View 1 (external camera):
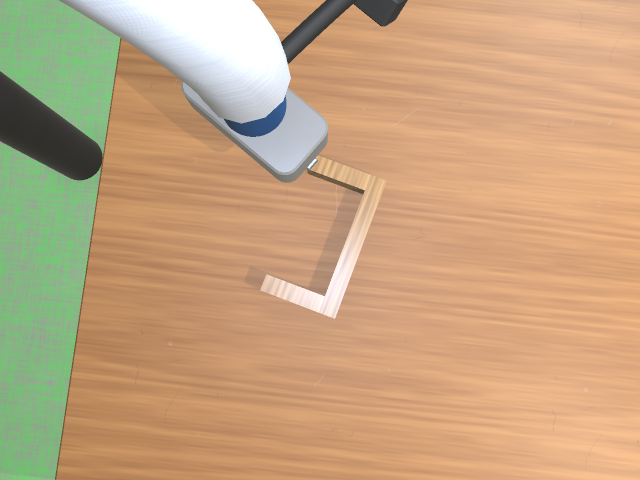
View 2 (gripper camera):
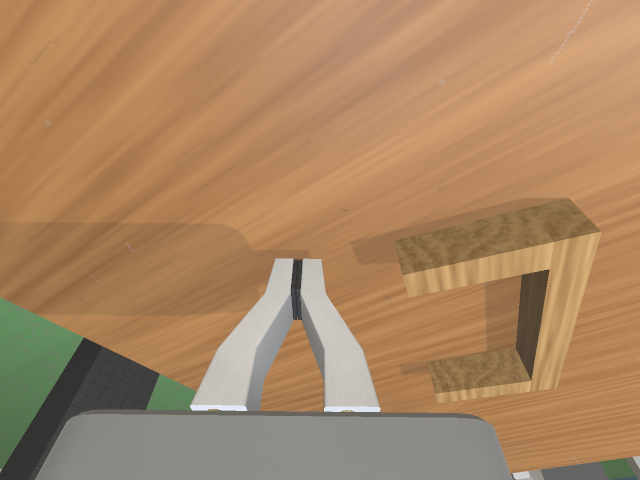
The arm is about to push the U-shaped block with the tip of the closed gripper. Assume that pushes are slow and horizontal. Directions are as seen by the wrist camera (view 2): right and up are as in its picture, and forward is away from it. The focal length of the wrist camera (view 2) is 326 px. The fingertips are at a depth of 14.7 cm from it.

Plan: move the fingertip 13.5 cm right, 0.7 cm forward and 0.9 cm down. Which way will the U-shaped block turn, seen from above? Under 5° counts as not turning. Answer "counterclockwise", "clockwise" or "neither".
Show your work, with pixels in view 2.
The push goes from [299, 274] to [586, 292].
In view 2, it goes mostly right.
The center of mass is at [510, 321]. Projected to the push's height, it's at [507, 313].
The push's line passes above the center of mass.
Pushing right, above the center of mass, turns it clockwise.
Answer: clockwise

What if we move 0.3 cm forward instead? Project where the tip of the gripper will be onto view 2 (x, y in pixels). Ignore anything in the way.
[299, 274]
